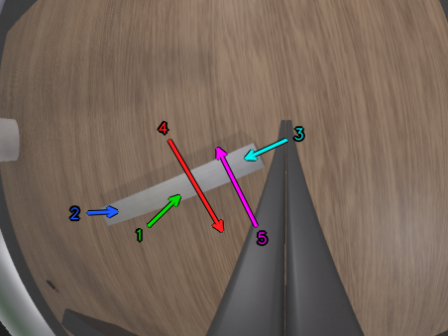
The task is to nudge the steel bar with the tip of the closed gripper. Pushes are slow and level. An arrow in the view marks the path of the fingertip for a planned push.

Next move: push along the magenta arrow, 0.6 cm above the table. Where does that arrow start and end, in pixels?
From [255, 225] to [218, 149]

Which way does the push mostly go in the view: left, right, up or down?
up

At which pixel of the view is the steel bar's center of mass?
[166, 192]

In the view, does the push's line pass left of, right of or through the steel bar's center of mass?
Right of it

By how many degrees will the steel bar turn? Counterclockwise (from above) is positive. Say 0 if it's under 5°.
15
